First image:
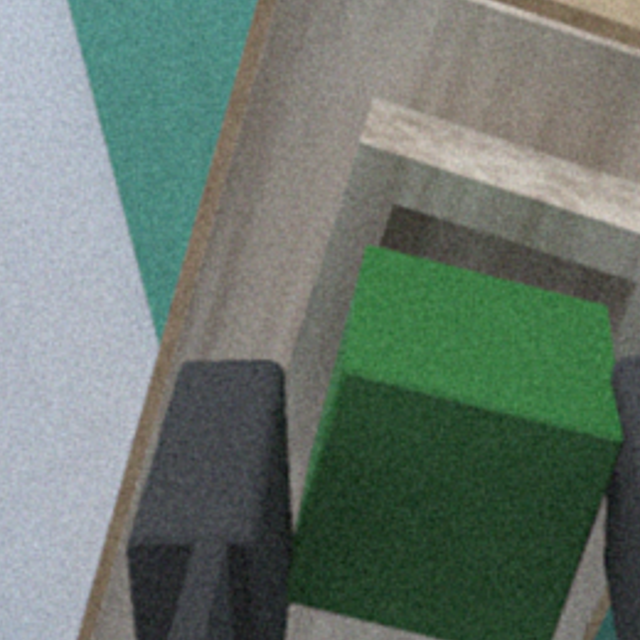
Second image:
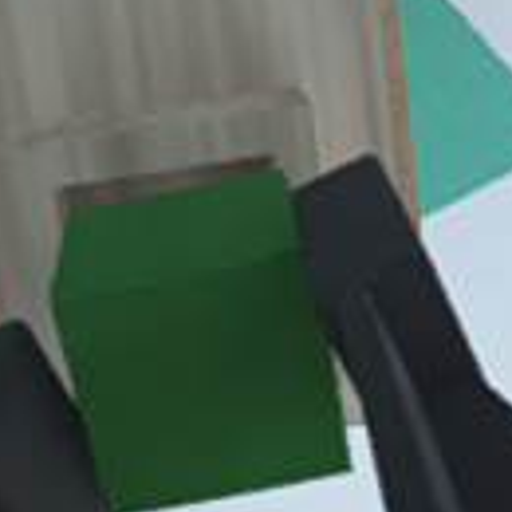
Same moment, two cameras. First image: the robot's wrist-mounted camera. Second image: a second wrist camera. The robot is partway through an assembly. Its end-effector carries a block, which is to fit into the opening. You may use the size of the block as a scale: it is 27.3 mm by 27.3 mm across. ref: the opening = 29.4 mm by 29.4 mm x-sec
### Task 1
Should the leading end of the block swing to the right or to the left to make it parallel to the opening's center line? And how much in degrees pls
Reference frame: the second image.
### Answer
left, 1°
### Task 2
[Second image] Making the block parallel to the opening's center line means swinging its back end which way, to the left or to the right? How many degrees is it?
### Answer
right, 1°
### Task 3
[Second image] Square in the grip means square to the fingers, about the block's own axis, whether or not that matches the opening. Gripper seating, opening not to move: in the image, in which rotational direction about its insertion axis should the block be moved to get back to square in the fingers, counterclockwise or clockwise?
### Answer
Counterclockwise
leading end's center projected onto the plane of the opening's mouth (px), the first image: [457, 350]
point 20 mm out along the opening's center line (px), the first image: [468, 436]
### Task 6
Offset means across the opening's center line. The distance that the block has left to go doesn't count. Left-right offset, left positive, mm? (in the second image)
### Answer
-1.9 mm
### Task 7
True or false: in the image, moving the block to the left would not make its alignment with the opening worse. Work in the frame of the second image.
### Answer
True
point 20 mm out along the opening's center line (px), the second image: [187, 333]
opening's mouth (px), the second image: [179, 275]
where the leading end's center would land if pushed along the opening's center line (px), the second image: [193, 269]
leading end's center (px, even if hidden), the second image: [196, 288]
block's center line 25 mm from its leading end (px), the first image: [448, 498]
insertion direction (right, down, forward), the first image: [0.08, -0.40, 0.92]
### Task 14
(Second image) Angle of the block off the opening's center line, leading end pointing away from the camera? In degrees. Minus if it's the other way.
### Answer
0
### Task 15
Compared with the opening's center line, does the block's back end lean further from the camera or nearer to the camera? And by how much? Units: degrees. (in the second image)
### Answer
0°
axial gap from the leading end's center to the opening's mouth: 7.3 mm
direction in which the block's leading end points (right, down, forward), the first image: [0.05, -0.40, 0.92]
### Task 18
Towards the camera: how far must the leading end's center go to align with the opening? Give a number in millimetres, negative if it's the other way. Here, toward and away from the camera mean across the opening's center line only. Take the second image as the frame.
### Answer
-0.6
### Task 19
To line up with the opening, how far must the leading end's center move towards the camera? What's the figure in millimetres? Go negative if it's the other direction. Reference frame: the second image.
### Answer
-0.6
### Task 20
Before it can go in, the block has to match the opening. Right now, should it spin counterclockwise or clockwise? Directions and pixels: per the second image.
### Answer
clockwise
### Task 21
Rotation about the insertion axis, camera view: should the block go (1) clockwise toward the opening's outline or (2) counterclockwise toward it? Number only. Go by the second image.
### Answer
1
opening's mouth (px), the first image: [475, 351]
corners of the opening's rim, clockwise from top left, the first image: [393, 202], [638, 282], [551, 489], [320, 416]
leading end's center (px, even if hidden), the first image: [454, 379]
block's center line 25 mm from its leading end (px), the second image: [205, 373]
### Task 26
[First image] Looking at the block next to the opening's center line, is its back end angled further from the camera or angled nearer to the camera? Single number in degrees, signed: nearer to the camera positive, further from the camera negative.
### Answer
0
